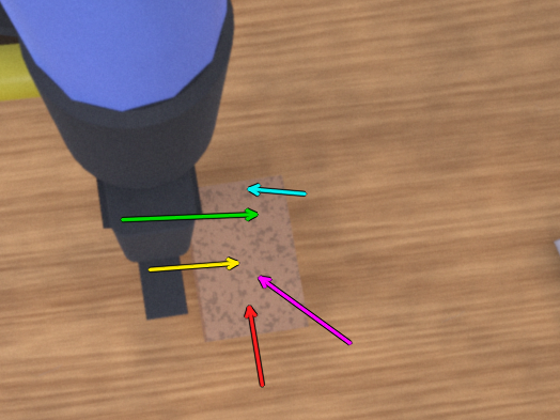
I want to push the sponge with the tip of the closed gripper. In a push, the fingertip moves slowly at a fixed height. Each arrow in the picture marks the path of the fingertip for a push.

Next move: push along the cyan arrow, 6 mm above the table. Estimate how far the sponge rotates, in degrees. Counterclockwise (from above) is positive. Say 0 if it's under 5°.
22
